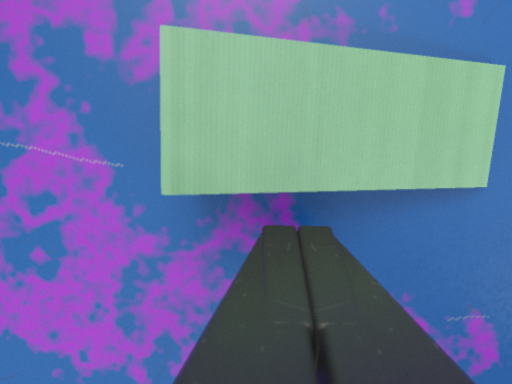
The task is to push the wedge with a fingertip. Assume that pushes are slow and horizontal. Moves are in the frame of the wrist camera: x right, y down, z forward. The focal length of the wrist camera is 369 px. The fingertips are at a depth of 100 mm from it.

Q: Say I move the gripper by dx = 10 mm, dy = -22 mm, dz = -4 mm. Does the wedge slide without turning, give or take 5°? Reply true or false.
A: false

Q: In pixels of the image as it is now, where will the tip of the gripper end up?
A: [335, 164]

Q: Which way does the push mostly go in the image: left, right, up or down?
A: up

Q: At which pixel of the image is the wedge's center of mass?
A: [302, 120]

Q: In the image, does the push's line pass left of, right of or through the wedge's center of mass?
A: Right of it

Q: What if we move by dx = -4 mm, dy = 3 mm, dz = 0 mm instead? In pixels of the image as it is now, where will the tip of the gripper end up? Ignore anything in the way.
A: [280, 259]
